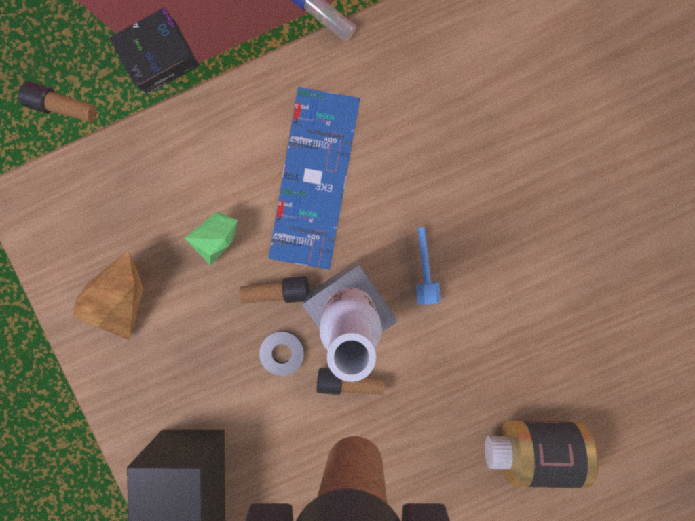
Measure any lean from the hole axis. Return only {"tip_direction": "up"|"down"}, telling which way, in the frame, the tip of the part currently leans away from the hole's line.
{"tip_direction": "down"}
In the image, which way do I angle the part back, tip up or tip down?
Tip up
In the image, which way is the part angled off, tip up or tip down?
Tip down
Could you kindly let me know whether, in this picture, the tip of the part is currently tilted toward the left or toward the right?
The tip is tilted toward the right.
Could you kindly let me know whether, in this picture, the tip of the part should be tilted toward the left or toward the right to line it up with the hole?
The tip should be tilted toward the left.
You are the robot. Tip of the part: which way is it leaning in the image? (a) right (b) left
a
